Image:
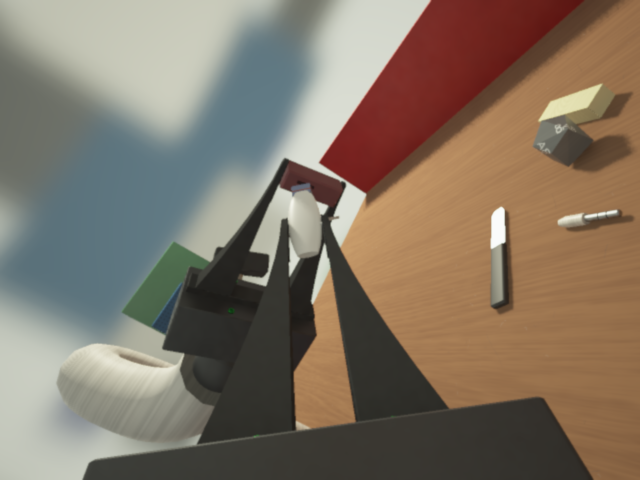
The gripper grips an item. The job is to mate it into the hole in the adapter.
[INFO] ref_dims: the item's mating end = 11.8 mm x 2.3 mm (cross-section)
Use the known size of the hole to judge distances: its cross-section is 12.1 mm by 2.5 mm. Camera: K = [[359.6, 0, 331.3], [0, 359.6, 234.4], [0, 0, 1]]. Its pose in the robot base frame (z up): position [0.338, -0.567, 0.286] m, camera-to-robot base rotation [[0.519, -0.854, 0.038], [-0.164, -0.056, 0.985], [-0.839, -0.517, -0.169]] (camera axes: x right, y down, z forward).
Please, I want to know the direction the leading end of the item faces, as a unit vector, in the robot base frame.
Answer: [0.48, 0.84, 0.27]
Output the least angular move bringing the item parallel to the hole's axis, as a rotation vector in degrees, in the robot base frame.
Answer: [0, 0, 0]
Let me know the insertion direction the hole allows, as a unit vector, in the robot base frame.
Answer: [0.47, 0.84, 0.27]
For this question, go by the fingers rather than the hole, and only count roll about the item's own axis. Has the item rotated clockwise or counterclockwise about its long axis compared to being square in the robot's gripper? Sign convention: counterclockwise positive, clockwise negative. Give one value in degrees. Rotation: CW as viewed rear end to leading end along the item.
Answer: 7
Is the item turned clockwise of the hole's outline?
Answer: No.
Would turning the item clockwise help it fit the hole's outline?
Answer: Yes.
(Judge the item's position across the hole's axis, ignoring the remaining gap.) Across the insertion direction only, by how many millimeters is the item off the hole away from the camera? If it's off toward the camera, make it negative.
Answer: -1.7 mm
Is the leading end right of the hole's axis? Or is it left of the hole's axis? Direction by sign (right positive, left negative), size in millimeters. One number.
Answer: -3.1
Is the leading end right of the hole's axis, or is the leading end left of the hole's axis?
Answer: Left
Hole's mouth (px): x=305, y=184
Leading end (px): x=300, y=186
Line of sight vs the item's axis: 29°
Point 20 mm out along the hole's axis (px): x=307, y=200
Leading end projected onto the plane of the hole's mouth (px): x=300, y=183
